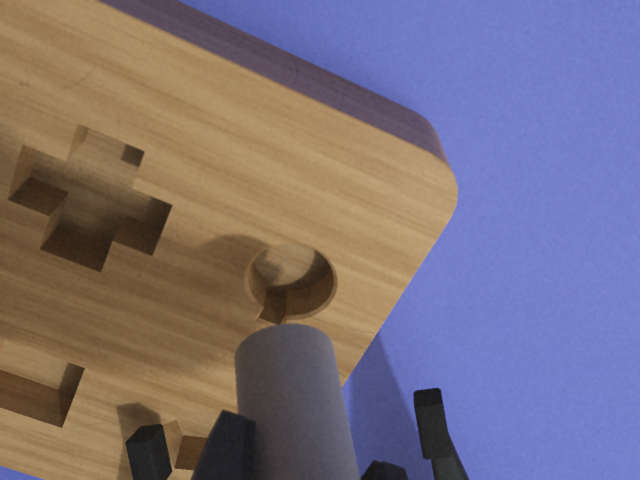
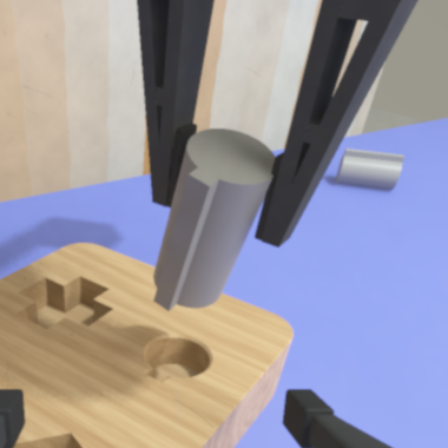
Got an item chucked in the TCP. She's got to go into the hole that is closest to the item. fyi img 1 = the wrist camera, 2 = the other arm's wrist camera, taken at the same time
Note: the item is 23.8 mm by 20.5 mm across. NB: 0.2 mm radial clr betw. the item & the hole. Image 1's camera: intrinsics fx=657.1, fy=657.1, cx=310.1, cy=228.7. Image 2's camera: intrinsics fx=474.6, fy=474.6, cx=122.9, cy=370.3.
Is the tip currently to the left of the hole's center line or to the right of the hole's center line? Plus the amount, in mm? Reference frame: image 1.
0.1 mm right
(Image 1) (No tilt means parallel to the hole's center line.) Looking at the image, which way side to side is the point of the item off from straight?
Left
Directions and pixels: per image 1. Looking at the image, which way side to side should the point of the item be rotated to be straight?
Right
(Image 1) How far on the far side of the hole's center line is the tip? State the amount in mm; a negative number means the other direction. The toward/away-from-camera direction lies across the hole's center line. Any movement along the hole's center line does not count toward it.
-0.1
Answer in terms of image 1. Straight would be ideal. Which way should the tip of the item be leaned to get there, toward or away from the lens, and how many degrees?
Away from the lens, 13°
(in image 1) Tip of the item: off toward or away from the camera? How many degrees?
Toward, 13°
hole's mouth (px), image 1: (290, 282)
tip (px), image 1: (284, 355)
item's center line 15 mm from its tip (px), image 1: (293, 420)
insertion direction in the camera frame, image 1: [0.02, -0.48, 0.88]
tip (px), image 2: (188, 280)
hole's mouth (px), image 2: (178, 354)
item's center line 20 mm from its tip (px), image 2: (207, 226)
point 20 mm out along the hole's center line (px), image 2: (185, 302)
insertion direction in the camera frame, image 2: [-0.03, 0.75, 0.66]
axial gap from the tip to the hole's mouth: 27.4 mm
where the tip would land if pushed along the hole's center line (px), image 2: (178, 354)
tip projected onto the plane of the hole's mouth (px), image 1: (291, 281)
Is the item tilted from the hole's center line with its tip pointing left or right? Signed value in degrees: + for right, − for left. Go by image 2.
-9
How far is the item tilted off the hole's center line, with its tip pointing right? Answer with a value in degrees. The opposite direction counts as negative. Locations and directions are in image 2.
-9
